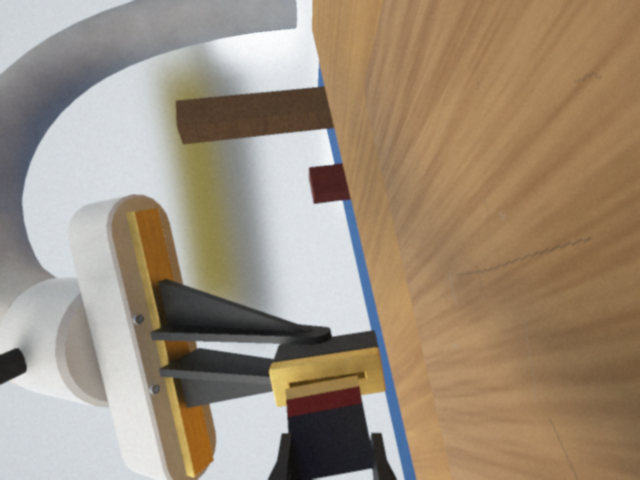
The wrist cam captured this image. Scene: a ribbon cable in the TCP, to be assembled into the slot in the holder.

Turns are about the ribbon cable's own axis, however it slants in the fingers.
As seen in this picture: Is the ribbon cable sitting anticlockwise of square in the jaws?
yes

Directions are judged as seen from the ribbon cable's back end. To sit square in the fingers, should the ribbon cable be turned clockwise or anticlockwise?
clockwise
